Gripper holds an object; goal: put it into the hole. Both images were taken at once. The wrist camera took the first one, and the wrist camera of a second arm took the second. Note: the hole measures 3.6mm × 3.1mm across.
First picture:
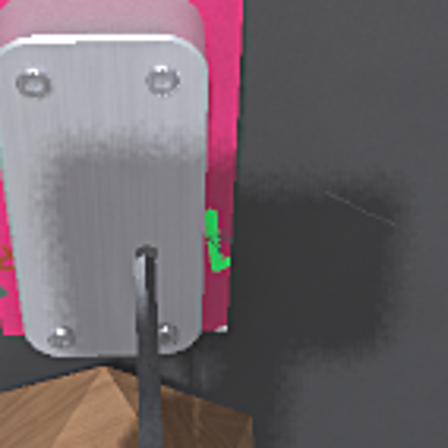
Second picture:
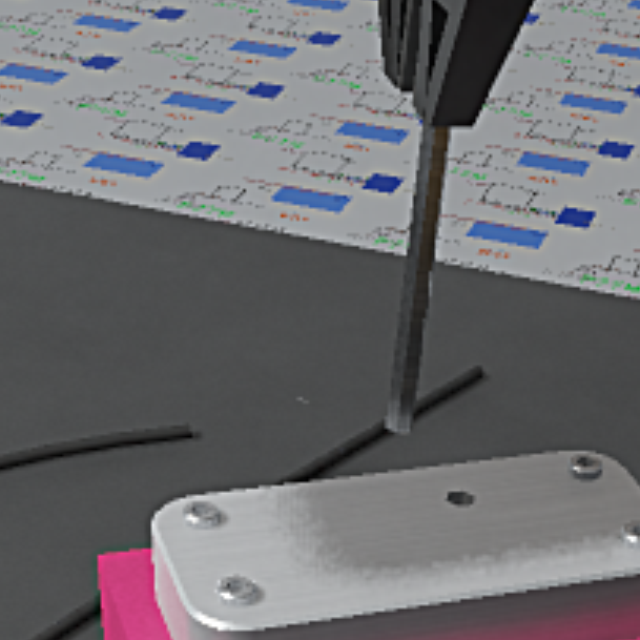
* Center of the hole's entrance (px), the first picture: [146, 254]
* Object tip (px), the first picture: [144, 261]
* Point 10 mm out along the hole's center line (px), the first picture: [148, 307]
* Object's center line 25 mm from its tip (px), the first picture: [150, 424]
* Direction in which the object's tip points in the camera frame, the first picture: [-0.04, -0.82, 0.57]
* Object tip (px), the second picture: [398, 428]
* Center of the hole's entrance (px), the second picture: [460, 498]
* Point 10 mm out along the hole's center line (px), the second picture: [469, 416]
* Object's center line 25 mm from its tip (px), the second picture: [429, 186]
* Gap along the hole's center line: 10 mm
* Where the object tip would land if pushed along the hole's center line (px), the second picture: [393, 508]
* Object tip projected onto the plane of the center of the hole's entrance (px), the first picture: [143, 209]

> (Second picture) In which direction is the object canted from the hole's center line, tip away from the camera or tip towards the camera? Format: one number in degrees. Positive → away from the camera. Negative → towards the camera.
-1

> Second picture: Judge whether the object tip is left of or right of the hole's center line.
Left

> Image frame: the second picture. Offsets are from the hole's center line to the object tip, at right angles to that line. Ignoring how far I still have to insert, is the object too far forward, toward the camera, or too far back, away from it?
It's too far forward.

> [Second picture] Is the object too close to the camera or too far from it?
Too close

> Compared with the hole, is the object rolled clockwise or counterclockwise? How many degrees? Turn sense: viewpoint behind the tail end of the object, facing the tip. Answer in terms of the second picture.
Hard to tell from this view: probably between 6° clockwise and 29° counterclockwise. A closer look or another angle would help.
